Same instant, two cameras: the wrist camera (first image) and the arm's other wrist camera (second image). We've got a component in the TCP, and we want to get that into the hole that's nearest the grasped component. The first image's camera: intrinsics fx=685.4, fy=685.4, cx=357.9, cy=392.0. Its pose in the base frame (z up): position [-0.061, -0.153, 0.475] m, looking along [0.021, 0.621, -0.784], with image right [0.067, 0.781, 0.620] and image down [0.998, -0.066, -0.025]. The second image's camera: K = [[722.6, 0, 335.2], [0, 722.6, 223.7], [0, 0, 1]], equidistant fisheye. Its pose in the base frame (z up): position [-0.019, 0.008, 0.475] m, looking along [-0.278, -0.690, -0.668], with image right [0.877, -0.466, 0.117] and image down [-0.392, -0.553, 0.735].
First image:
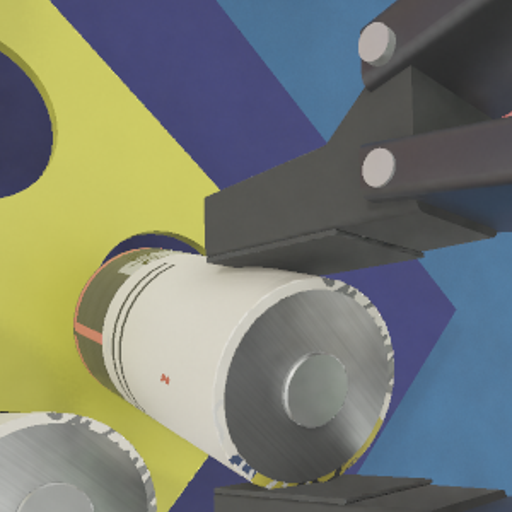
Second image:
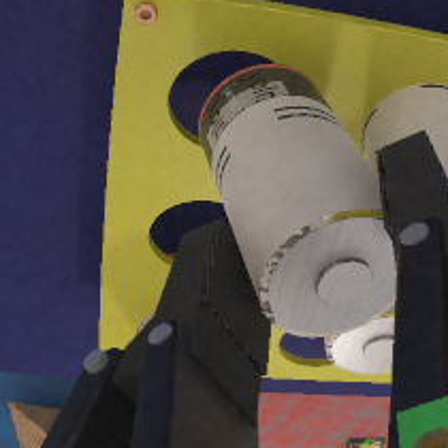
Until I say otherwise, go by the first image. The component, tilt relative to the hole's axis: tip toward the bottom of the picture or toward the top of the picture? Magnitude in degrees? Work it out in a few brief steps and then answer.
Tip at (151, 325)
50 mm back along its center line: (274, 373)
If it were straight, that would be at (272, 293)
The difference has a component of 77.5 px toward the bottom of the picture
At about 6.26 px/mm, that's 77.5 / 6.26 = 12.4 mm
Its tail end leans asin(12.4 / 50) = 14° that way, so its tip points toward the top of the picture
Answer: 14 deg up
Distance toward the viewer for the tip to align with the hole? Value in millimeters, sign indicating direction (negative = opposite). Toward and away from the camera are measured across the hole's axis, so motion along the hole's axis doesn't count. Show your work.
The first image: tip at (151, 325), hole at (168, 305)
The second image: tip at (261, 120), hole at (232, 104)
Let g be the gap along the axis, d the offset away from the first image's camera, and s the offset downward in the first image
s ≈ 3.2 mm
In the first image it looks -4.8 mm out along the axis: 0.41 g + 0.91 d - 0.02 s = -4.8
In the second image it looks 4.3 mm out along the axis: 0.61 g - 0.53 d - 0.59 s = 4.3
Solving: g = 4.0 mm, d = -7.0 mm
Answer: -7.0
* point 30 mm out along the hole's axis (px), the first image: (231, 285)
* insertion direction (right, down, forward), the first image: [-0.62, 0.03, 0.78]
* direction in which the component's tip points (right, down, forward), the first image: [-0.62, -0.23, 0.75]
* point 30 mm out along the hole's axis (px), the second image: (234, 185)
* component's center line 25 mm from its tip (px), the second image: (289, 174)
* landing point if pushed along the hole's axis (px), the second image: (260, 110)
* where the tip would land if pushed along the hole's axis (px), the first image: (144, 327)
